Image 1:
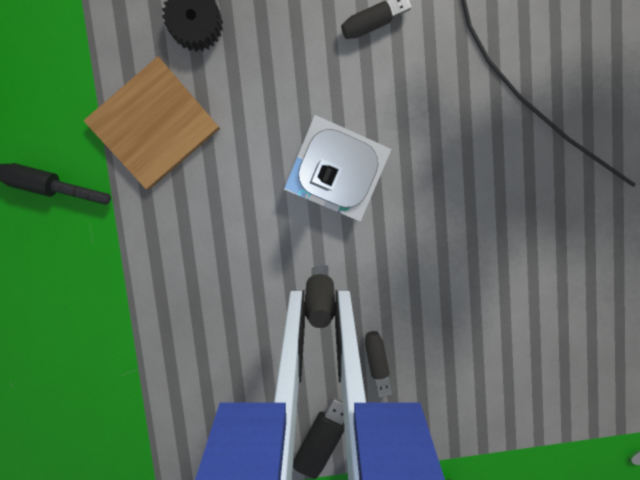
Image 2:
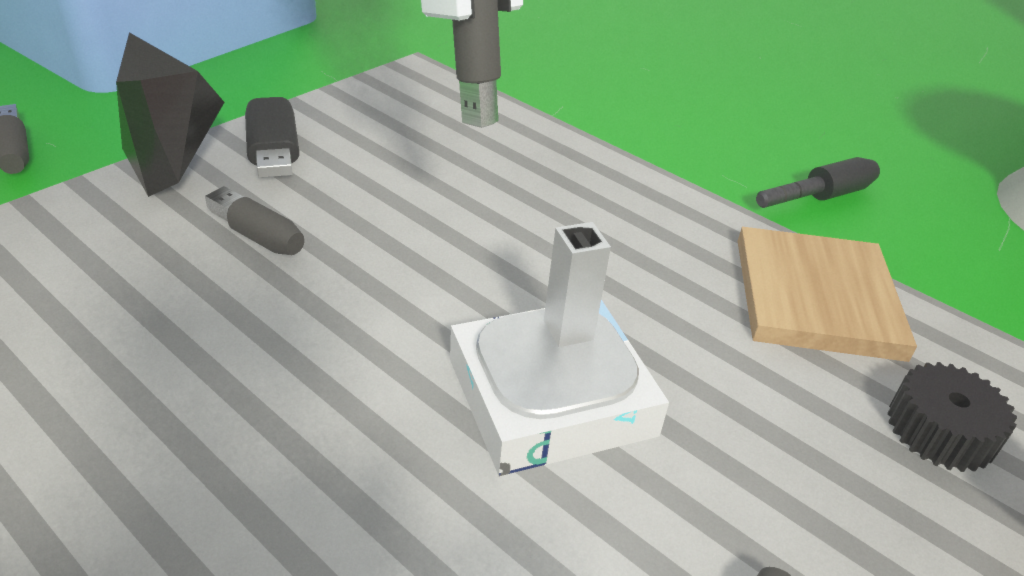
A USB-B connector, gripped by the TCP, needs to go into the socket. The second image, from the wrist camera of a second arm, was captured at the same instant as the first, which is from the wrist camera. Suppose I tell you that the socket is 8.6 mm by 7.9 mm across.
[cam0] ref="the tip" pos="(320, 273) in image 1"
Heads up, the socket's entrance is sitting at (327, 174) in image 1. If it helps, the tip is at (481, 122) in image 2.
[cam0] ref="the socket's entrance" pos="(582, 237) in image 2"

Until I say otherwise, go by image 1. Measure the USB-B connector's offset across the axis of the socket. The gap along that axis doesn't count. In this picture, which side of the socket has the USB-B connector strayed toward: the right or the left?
It has strayed toward the left.

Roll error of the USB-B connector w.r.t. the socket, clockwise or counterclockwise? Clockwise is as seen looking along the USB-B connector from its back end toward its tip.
Counterclockwise

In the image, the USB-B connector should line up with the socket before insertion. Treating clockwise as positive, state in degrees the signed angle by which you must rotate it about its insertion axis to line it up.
+23°

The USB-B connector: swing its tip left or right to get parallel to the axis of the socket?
Left

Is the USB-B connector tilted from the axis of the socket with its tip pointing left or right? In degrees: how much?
4° right

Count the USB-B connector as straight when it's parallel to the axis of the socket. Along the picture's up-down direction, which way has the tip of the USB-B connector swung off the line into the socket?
Upward

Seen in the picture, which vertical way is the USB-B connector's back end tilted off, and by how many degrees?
Down, 14°

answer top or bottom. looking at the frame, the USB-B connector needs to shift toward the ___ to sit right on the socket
top

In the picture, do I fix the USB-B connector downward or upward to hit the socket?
Fix it upward in the picture.

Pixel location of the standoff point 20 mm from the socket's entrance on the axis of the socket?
(331, 172)

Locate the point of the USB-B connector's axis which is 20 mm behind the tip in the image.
(320, 294)

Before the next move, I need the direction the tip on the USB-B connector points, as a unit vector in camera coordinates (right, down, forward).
[0.00, -0.35, 0.94]

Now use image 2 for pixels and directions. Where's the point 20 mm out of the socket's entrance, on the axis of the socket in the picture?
(593, 168)

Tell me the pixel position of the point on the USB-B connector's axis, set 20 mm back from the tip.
(477, 47)

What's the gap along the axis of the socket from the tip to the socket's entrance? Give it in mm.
11.0 mm

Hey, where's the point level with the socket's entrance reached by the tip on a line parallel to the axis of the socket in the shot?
(480, 157)

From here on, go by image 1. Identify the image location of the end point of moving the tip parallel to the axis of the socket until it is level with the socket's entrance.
(318, 268)

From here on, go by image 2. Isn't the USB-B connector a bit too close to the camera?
No
